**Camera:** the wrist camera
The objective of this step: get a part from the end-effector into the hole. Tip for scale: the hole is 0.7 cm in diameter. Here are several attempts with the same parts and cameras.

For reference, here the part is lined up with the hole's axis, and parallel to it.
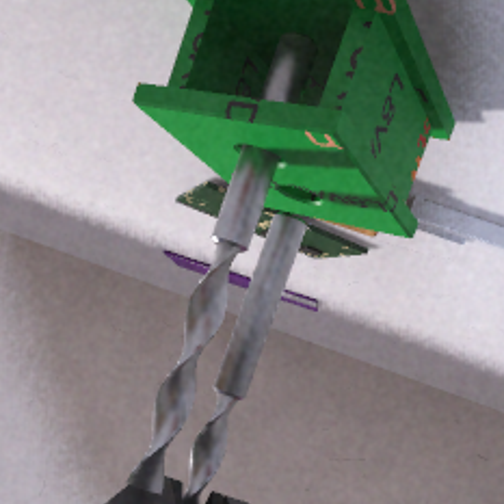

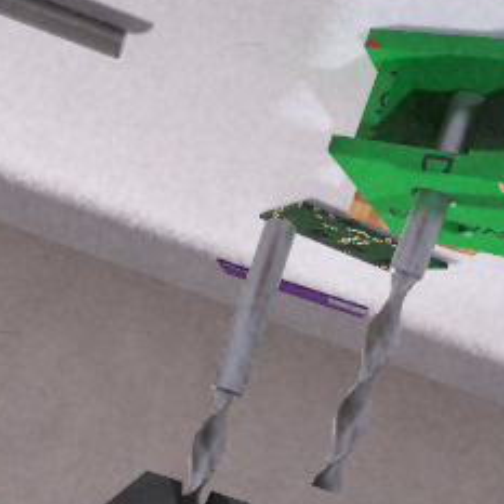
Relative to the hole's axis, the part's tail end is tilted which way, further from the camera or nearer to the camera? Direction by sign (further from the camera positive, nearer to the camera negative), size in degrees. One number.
-7
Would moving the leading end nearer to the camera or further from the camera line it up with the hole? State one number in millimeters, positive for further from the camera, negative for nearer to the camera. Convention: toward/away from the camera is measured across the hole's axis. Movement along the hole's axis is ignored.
12.9
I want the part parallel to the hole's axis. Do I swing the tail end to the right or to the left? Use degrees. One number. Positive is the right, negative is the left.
-2
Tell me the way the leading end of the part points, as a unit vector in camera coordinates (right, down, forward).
[0.31, -0.95, 0.04]
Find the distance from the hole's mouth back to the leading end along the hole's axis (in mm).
10.7

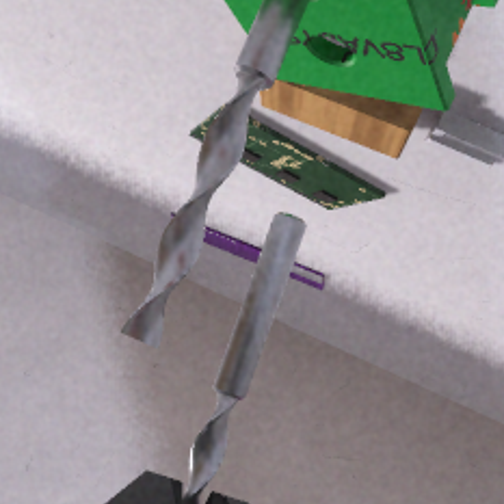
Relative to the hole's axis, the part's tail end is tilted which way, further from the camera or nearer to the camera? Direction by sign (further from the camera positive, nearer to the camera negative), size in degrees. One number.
1
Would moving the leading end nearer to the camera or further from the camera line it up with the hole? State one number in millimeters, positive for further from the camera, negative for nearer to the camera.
-7.7
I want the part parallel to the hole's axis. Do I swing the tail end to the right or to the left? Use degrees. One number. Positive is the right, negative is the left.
-4
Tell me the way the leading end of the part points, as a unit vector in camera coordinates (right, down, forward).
[0.33, -0.94, -0.08]
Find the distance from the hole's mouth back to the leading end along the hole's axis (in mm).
22.2

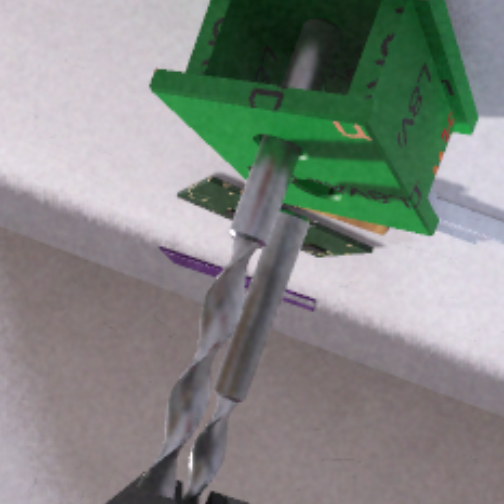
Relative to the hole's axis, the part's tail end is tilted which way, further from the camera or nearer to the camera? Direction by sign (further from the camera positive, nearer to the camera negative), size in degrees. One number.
5
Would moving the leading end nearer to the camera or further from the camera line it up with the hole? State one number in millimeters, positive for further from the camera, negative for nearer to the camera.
0.3
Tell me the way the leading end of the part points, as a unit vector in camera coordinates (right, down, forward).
[0.33, -0.93, -0.16]
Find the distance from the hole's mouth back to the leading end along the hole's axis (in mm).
4.7

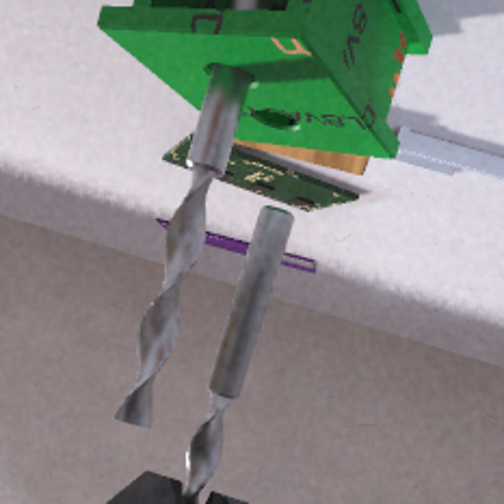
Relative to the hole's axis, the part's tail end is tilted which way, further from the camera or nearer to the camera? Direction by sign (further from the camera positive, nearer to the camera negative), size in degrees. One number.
2
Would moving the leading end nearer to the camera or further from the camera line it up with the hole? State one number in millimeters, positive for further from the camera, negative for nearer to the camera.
2.0
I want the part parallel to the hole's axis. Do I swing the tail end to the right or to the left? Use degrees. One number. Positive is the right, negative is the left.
1
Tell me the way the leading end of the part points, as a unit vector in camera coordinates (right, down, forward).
[0.28, -0.95, -0.15]
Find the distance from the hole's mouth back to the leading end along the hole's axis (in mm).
13.2

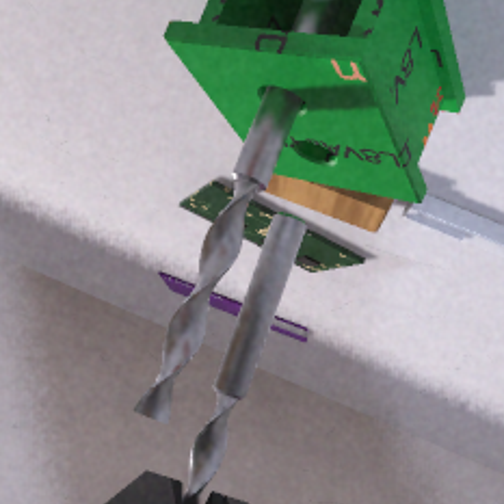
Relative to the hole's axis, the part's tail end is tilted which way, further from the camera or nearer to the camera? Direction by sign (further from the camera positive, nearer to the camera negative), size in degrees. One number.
4
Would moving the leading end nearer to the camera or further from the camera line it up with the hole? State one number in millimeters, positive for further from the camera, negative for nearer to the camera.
3.6
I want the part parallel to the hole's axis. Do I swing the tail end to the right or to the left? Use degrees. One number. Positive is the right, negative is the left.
-3
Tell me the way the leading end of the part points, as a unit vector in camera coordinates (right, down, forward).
[0.33, -0.94, -0.08]
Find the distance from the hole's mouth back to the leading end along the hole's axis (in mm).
12.1

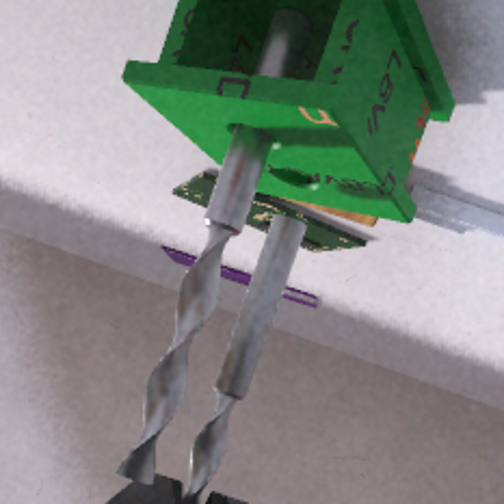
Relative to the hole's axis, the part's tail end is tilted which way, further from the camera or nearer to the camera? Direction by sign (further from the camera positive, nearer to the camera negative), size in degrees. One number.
0
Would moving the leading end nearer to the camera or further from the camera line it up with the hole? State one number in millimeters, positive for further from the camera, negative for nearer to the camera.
-3.1
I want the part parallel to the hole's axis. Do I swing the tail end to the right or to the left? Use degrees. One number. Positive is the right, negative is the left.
0
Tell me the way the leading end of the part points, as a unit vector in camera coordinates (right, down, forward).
[0.33, -0.94, -0.08]
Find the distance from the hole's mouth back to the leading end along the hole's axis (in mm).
5.0

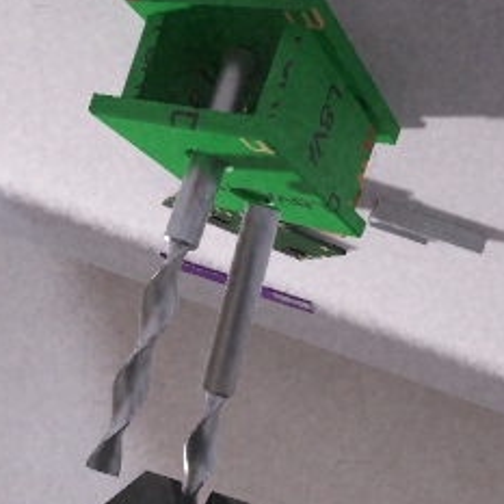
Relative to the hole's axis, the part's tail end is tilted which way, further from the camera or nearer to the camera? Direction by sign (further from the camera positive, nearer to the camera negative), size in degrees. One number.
5
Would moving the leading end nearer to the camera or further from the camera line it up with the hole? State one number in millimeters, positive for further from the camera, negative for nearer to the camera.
11.7
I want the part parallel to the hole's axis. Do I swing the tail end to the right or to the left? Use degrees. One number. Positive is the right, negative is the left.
-5
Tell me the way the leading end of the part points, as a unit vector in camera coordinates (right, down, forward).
[0.24, -0.96, -0.17]
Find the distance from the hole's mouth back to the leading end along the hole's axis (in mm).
3.1
